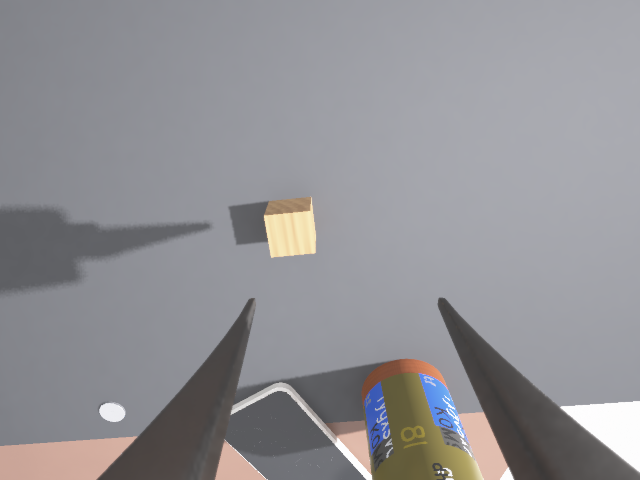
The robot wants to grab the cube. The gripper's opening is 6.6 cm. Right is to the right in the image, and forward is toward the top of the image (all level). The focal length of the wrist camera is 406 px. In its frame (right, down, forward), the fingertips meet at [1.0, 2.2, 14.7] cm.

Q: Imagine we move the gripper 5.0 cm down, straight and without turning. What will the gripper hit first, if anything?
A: Nothing

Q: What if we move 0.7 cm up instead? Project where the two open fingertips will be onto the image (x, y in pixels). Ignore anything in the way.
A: [252, 313] and [443, 313]

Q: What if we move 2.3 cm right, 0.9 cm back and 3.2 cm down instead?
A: [319, 280] and [468, 279]

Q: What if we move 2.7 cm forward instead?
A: [250, 234] and [447, 233]
